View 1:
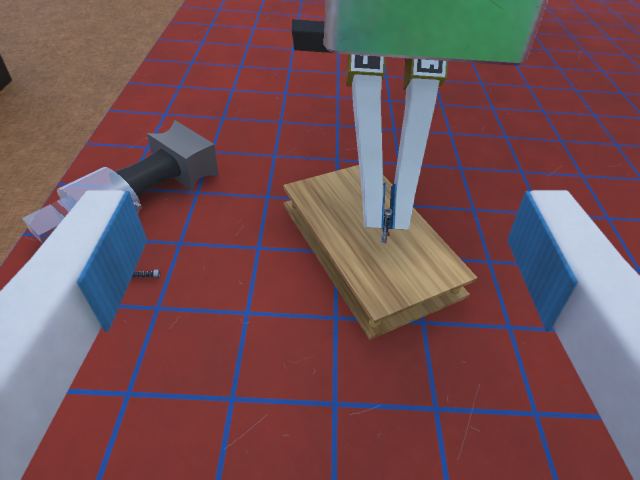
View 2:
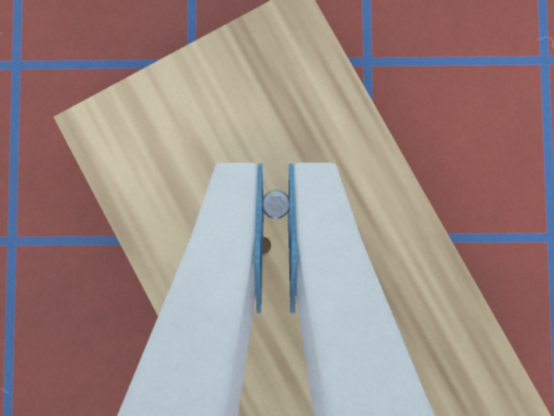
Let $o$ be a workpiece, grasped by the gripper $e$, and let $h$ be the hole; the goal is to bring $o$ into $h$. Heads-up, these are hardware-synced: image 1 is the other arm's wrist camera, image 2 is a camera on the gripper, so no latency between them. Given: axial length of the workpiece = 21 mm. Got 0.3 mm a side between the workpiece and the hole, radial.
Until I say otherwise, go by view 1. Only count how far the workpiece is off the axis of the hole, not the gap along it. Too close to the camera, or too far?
Too close.
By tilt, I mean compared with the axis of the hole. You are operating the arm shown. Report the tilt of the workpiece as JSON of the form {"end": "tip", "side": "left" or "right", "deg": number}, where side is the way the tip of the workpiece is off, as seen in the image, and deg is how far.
{"end": "tip", "side": "right", "deg": 3}
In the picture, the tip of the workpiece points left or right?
right
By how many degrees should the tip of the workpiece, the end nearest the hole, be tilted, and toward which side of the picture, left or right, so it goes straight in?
3° to the left
